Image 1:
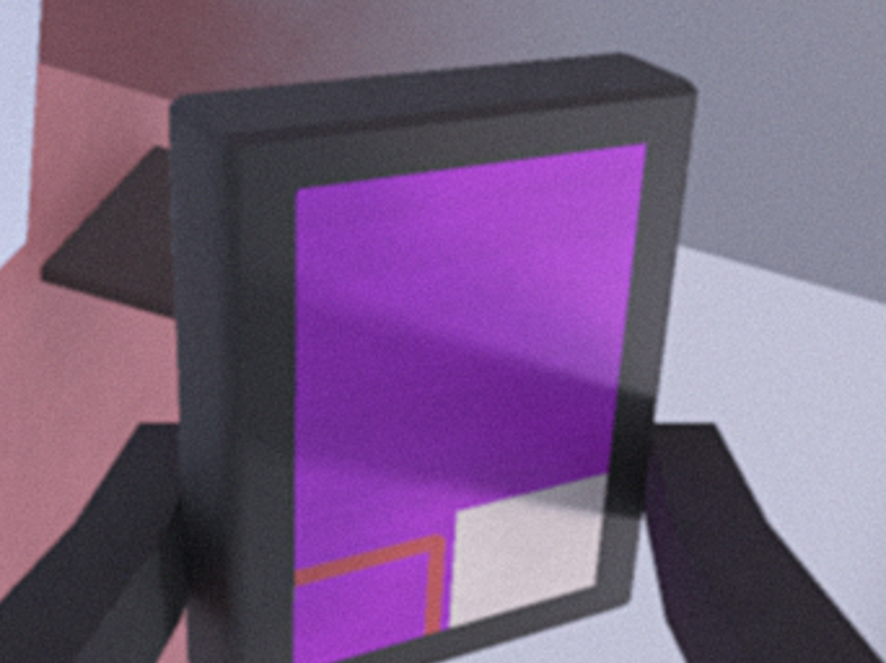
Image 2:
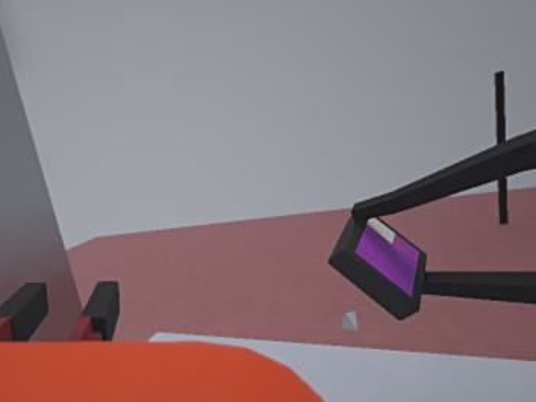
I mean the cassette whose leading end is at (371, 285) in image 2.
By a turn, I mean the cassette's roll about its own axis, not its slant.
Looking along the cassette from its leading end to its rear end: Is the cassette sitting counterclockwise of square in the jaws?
yes

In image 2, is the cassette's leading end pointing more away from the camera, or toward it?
toward
